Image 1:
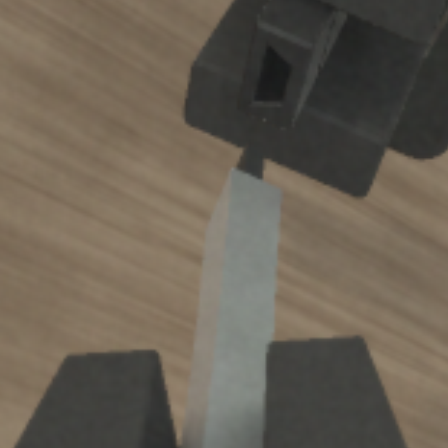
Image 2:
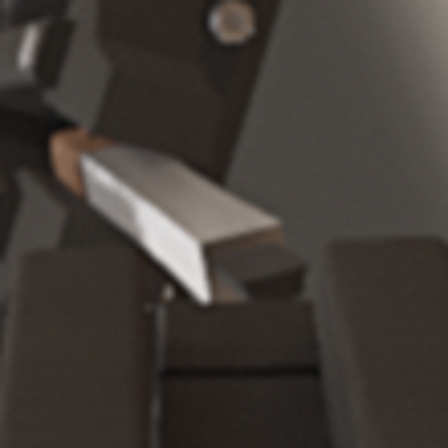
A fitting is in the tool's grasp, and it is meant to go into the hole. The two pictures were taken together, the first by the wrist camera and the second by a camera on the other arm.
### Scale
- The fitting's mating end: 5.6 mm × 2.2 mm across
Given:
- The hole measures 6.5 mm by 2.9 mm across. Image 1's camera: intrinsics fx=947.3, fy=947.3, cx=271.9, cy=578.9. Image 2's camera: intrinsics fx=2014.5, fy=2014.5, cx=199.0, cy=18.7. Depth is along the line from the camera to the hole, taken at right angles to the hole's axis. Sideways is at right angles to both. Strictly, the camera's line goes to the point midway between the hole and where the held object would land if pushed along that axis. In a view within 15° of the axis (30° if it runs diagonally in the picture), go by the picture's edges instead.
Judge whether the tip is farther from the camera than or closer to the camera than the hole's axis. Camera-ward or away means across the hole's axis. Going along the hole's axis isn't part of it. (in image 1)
farther
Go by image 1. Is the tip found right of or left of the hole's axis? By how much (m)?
right, 0.002 m
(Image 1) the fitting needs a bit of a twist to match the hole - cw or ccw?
ccw
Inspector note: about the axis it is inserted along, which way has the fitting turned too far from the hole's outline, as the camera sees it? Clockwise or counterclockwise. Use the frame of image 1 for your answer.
clockwise
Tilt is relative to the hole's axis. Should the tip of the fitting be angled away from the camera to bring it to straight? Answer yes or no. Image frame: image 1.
no
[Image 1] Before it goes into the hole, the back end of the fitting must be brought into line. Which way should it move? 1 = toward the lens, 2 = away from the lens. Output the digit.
2
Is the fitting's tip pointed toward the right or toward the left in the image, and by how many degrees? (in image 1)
Toward the left, 9°
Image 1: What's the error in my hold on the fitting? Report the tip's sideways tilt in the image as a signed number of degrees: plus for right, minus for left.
-9°
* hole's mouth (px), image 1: [272, 80]
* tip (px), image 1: [246, 170]
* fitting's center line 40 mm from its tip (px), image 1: [225, 421]
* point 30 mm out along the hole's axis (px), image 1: [167, 275]
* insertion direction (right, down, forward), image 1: [0.30, -0.82, 0.48]
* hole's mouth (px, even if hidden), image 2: [238, 340]
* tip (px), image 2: [277, 288]
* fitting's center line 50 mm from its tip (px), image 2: [124, 175]
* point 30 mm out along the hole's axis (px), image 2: [233, 165]
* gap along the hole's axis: 0.010 m
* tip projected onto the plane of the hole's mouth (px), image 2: [281, 357]
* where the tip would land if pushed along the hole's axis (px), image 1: [277, 110]
